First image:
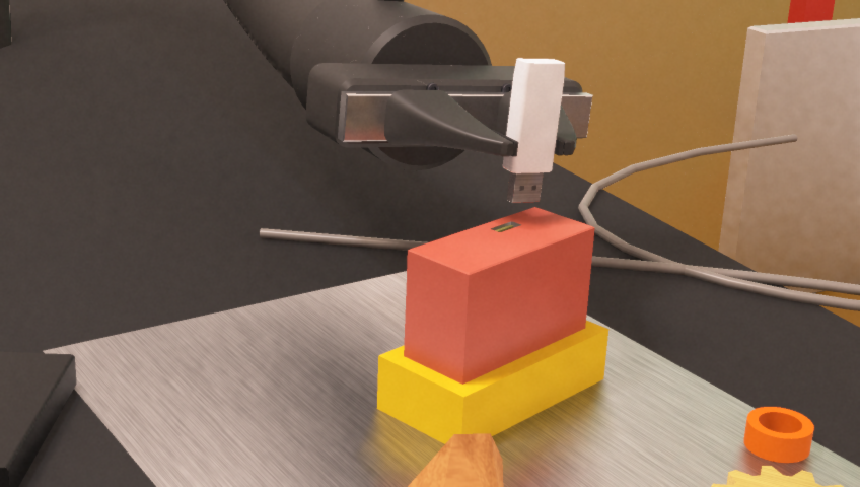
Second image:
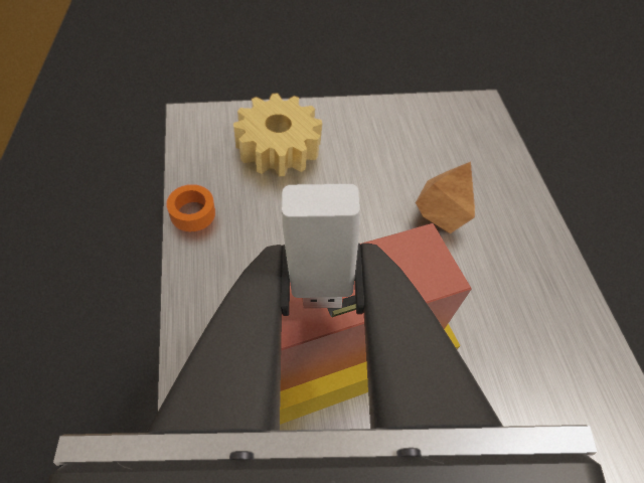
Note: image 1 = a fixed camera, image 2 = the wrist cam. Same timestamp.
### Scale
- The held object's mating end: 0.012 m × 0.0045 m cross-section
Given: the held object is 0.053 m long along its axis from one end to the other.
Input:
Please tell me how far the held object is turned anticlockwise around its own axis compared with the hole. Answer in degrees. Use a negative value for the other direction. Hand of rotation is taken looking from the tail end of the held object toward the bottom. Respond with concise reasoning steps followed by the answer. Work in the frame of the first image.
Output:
Across its bottom, its midline runs from [509, 201] to [536, 200]
Matched to the hole, that would run from [512, 203] to [533, 198]
So it's rolled about 20° clockwise
So: -20
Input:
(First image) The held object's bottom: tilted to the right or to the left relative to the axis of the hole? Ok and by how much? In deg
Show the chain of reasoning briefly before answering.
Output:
Bottom at [523, 200]
50 mm back along its center line: [540, 68]
If it were straight, that would be at [532, 69]
The difference has a component of 7.6 px to the right
At about 2.78 px/mm, that's 7.6 / 2.78 = 2.7 mm
Its tail end leans asin(2.7 / 50) = 3° that way, so its bottom points to the left
So: left, 3°
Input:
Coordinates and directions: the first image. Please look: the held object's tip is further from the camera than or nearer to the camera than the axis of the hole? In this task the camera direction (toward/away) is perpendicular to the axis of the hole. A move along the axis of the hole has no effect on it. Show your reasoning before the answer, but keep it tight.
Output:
The first image: bottom at [523, 200], hole at [506, 227]
The second image: bottom at [322, 301], hole at [346, 305]
Let g be the gap along the axis, d the offset away from the first image's camera, and s the offset to the right in the first image
s ≈ 5.7 mm
In the first image it looks 10.1 mm out along the axis: 0.94 g + 0.35 d = 10.1
In the second image it looks -0.8 mm out along the axis: 0.46 g - 0.85 d + 0.24 s = -0.8
Solving: g = 8.2 mm, d = 7.0 mm
So: further
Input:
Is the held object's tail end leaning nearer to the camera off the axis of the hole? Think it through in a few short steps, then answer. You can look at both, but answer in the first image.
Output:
If it were straight, the held object would be seen about 71° from end-on
It's seen about 75° from end-on
Its tail end leans 75 - 71 = 4° further from the camera, so its bottom points nearer to the camera
So: no
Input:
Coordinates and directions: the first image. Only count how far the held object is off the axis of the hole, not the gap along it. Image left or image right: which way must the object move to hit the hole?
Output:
Image left
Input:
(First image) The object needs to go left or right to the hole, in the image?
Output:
Left
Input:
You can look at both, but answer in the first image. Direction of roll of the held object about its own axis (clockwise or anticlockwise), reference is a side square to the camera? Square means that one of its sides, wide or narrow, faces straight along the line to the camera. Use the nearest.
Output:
anticlockwise
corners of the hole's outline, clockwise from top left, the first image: [489, 228], [511, 221], [522, 225], [500, 232]
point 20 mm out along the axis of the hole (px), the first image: [509, 175]
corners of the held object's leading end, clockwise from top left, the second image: [303, 295], [341, 294], [342, 308], [303, 308]
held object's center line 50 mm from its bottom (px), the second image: [320, 207]
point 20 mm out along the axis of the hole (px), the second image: [354, 274]
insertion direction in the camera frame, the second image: [-0.07, 0.56, 0.83]
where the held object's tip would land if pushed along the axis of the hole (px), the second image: [320, 313]
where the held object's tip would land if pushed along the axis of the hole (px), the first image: [521, 221]
